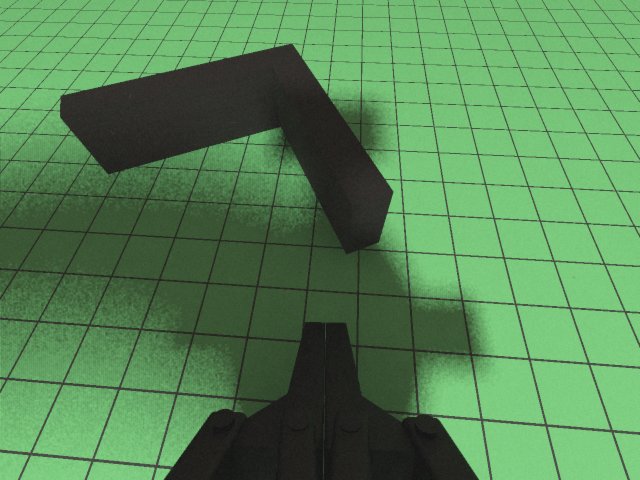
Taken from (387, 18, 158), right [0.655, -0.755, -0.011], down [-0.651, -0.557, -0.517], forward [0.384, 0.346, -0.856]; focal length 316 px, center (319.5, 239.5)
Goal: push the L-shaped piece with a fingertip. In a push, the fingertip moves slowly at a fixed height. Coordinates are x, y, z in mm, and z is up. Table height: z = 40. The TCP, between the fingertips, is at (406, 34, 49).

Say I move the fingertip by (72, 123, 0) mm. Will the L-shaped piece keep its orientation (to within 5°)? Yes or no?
Yes
